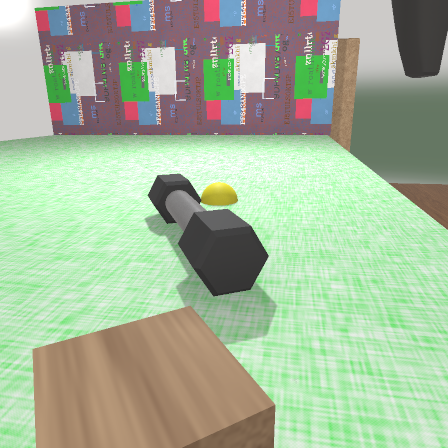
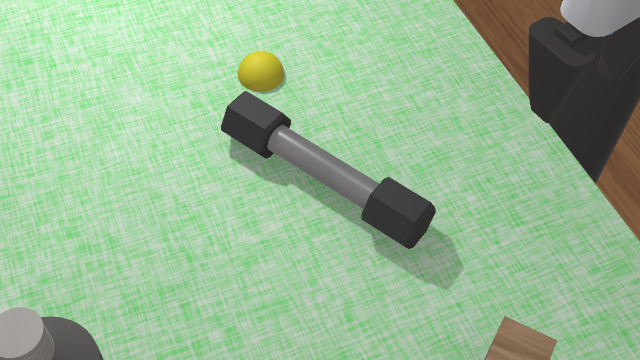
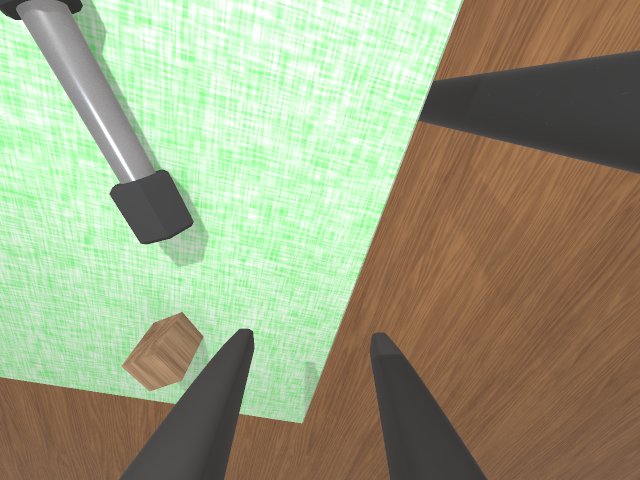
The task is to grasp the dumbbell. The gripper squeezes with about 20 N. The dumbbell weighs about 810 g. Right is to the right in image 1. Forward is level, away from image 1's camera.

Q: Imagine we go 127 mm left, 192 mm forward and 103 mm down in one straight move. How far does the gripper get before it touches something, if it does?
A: About 216 mm
